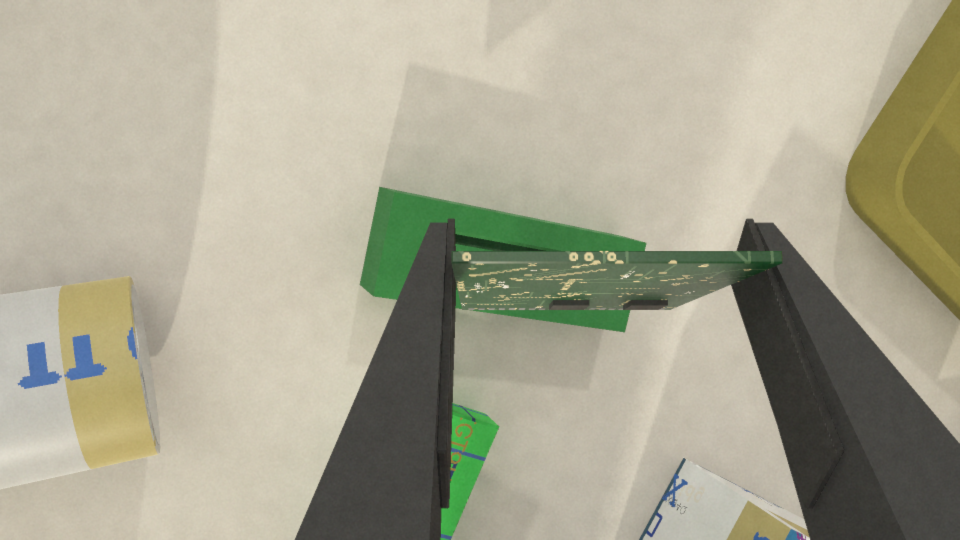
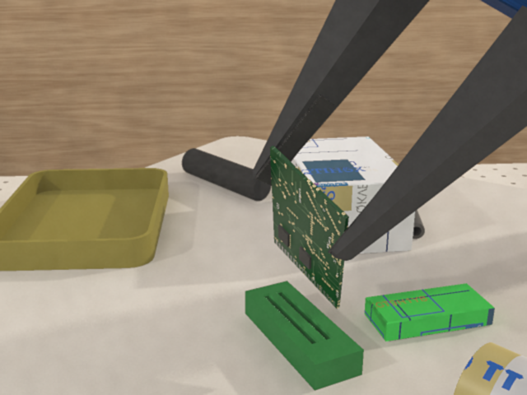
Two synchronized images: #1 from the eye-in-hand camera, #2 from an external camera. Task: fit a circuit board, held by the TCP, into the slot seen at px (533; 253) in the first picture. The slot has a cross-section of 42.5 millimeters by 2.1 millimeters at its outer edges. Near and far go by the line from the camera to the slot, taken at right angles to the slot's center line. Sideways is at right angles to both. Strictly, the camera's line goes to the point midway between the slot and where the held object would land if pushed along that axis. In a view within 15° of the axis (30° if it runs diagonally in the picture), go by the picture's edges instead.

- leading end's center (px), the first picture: (565, 306)
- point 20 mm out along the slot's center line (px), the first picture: (577, 270)
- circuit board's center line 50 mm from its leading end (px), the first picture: (604, 269)
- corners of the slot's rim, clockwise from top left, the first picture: (447, 232), (614, 263), (611, 272), (445, 242)
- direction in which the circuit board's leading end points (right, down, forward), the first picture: [0.00, 0.15, 0.99]
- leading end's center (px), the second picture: (305, 273)
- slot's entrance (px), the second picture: (288, 317)
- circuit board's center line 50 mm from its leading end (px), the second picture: (307, 198)
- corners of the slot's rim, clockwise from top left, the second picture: (264, 295), (268, 294), (316, 341), (312, 342)
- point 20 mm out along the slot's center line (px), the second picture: (289, 275)
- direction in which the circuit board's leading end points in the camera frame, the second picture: [0.04, 0.63, 0.77]
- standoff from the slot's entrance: 19.0 mm
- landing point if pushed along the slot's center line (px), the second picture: (304, 312)
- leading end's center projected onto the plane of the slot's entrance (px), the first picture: (525, 286)
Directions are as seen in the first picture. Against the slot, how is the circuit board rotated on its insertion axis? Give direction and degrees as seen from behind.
Anticlockwise 9°
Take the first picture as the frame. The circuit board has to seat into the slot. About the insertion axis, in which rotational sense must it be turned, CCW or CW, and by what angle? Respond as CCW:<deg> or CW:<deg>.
CW:9
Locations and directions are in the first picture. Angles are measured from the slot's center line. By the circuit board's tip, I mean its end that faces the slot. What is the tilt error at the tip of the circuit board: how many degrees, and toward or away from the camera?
28° away from the camera
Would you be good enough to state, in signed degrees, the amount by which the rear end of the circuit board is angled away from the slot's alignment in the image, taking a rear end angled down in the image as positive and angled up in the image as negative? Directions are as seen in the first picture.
-9°
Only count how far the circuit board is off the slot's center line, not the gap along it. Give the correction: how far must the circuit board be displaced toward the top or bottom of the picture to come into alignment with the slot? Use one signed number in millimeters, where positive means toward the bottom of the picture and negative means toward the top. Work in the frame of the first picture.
-7.6 mm
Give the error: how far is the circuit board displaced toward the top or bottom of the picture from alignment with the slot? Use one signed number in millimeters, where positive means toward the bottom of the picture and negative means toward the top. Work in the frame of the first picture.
+7.6 mm
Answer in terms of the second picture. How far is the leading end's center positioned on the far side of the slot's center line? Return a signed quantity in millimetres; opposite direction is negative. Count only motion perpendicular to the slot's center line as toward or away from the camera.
3.8
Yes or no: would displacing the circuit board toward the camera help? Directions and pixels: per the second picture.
Yes
